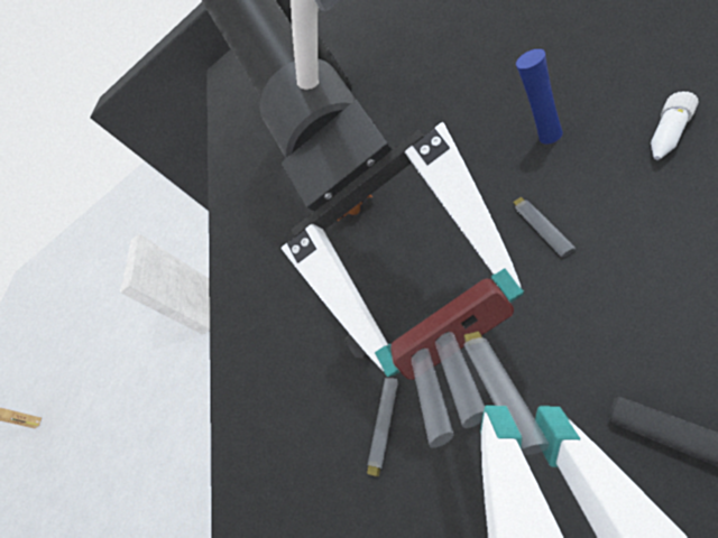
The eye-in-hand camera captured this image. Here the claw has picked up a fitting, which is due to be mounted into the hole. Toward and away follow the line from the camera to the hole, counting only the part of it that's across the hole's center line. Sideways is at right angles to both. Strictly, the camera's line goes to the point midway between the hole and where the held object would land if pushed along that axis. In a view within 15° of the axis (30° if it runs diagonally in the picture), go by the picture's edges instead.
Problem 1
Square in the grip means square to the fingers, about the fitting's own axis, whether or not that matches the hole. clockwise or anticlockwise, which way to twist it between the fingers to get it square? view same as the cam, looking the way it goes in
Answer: clockwise

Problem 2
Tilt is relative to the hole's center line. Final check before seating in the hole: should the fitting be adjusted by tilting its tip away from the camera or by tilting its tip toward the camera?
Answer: It should be adjusted by tilting its tip 8° away from the camera.

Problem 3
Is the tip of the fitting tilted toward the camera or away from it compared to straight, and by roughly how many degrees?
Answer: Toward the camera, 8°

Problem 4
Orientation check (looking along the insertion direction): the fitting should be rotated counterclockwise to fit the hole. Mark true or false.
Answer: True

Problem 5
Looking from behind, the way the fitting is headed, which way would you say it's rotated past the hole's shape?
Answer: Clockwise.

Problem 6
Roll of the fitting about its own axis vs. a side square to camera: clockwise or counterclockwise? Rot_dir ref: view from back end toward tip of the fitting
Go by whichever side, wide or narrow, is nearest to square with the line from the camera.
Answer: clockwise

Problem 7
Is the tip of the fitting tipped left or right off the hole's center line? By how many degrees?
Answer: left, 1°

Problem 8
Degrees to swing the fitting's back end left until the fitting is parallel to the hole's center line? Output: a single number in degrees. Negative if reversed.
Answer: 1

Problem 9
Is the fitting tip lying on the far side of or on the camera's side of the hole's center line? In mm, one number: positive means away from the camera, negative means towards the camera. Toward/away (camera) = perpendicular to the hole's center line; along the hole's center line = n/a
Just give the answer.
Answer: 0.9

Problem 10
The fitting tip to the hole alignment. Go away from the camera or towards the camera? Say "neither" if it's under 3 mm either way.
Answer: neither
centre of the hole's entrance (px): x=469, y=321
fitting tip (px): x=471, y=336
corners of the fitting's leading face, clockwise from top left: x=464, y=334, x=478, y=331, x=479, y=337, x=464, y=340
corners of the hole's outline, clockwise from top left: x=460, y=323, x=473, y=314, x=478, y=320, x=465, y=329
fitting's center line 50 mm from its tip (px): x=514, y=412
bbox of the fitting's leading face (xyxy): [464, 331, 479, 340]
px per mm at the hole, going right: 1.9
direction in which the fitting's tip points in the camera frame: [-0.09, -0.45, 0.89]
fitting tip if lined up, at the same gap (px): x=475, y=332
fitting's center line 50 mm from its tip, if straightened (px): x=505, y=402
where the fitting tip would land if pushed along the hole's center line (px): x=466, y=325
